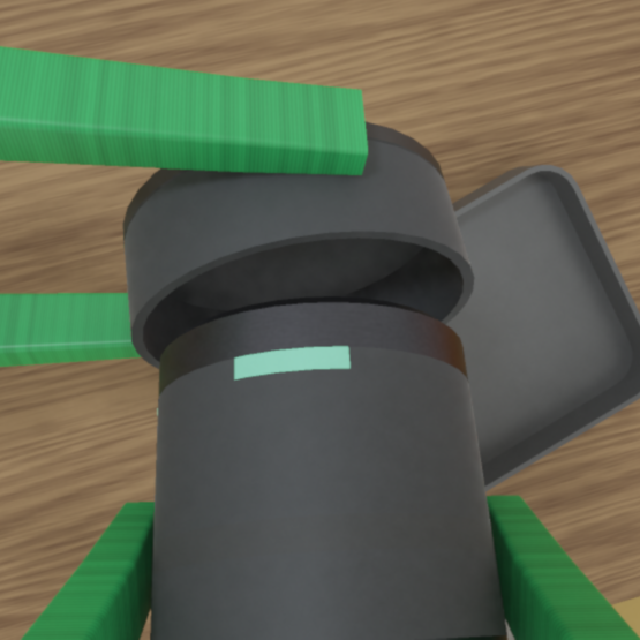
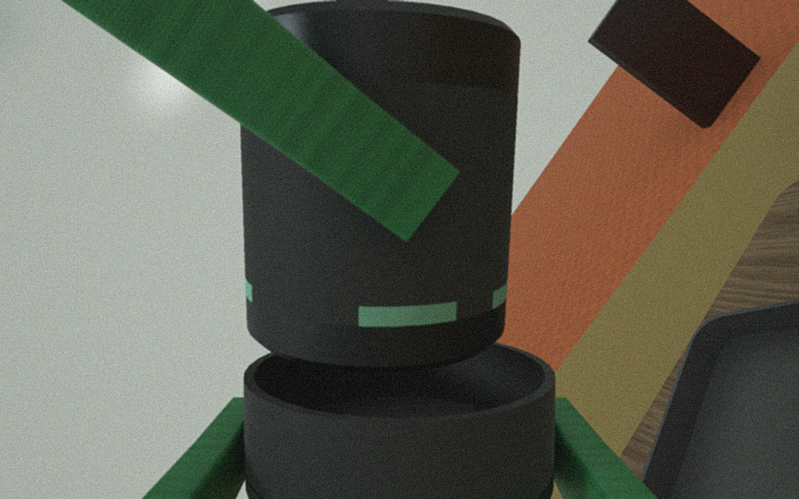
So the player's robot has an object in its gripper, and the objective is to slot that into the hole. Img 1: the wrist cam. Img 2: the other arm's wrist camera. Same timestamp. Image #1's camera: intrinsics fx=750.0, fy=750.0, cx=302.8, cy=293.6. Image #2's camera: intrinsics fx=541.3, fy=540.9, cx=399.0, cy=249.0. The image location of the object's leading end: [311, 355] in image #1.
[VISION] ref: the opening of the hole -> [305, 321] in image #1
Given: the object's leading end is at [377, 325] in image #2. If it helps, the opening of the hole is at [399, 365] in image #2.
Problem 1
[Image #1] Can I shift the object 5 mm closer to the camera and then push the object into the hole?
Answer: Not yet. That move goes the wrong way. Tilt the object's tail end 7° right, pivoting on its leading end. Shift the object 5 mm farther from the camera. Then push it straight in.
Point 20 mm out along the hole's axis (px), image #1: [323, 416]
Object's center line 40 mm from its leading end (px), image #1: [324, 579]
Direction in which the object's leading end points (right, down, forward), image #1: [-0.05, -0.90, 0.43]
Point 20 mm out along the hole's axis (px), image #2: [399, 278]
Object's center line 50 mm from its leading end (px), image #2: [379, 97]
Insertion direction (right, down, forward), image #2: [0.00, 1.00, 0.06]
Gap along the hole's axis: 9 mm
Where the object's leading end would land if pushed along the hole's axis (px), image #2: [377, 366]
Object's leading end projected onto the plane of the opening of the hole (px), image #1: [302, 311]
